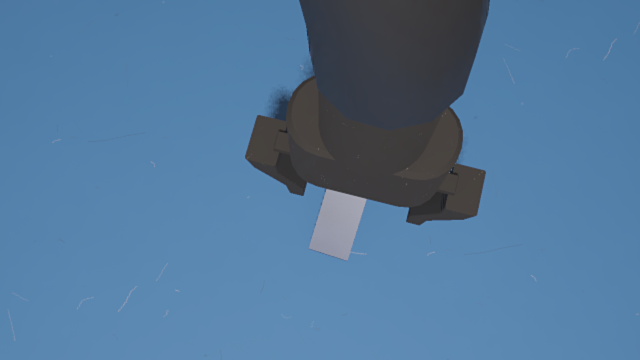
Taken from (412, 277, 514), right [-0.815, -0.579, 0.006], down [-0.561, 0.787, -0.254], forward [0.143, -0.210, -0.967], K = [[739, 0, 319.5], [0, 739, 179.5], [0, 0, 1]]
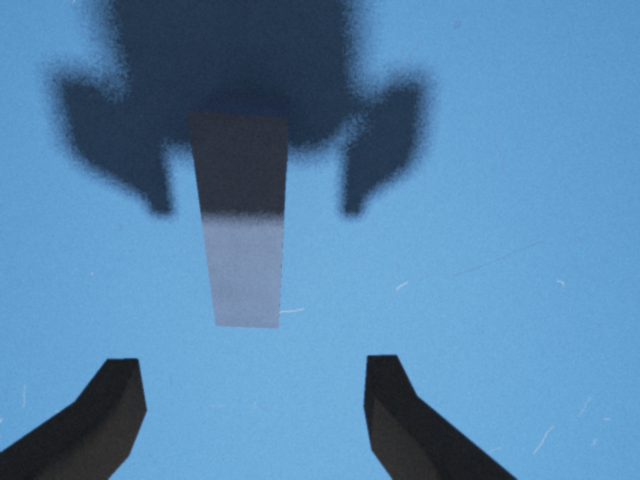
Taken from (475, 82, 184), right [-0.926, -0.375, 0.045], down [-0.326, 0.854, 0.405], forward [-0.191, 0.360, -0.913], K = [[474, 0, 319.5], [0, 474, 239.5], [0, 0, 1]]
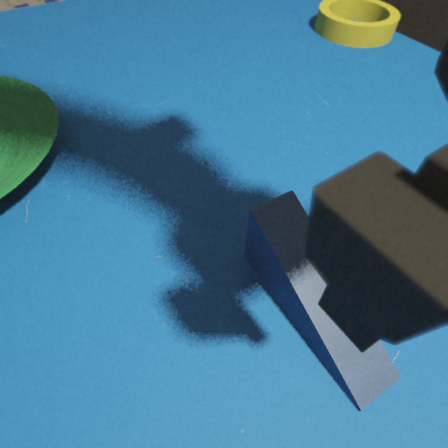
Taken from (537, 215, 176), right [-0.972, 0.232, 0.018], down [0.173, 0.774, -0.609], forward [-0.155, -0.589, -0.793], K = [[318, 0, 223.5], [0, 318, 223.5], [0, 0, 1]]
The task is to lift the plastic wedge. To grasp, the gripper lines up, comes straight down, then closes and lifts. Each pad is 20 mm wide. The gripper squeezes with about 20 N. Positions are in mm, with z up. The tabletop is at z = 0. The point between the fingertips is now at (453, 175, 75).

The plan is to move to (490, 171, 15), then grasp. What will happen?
A finger hits the plastic wedge on the way in.

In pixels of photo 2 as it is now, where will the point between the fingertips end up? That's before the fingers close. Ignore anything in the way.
(180, 246)

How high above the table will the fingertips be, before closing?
15 mm
